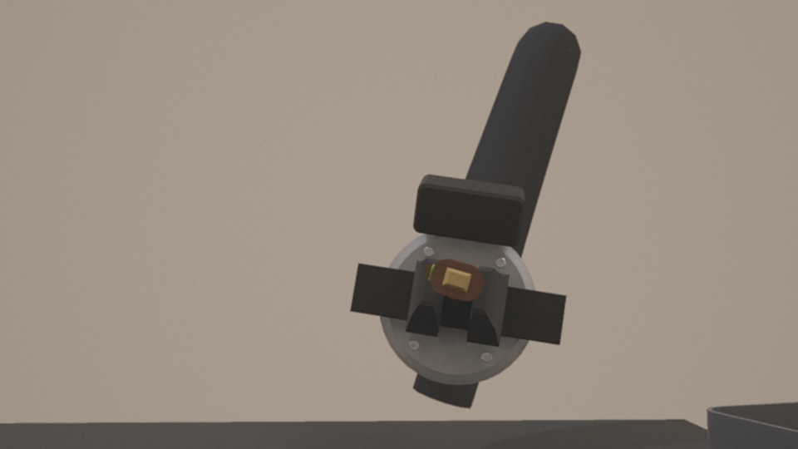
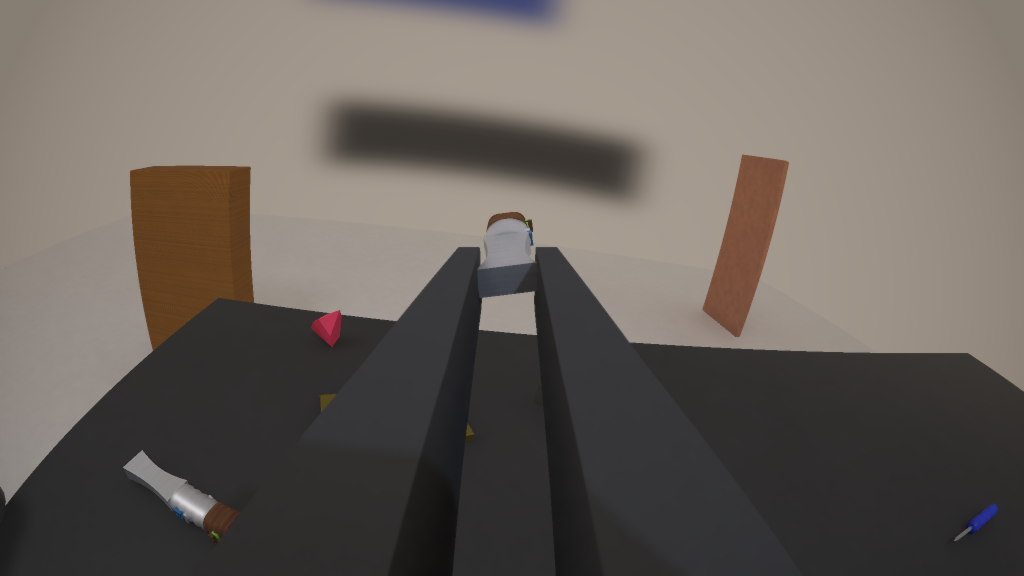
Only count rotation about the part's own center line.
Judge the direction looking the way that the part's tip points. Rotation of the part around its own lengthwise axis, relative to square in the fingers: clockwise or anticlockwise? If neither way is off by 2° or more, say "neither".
Anticlockwise
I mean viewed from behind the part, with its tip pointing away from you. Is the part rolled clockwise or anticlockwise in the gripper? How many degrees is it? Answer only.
7° anticlockwise
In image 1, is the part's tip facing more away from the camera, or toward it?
Toward
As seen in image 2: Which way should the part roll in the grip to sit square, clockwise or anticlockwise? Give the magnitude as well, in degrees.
7° clockwise
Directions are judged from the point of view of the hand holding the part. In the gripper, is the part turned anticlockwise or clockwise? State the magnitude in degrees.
7° anticlockwise
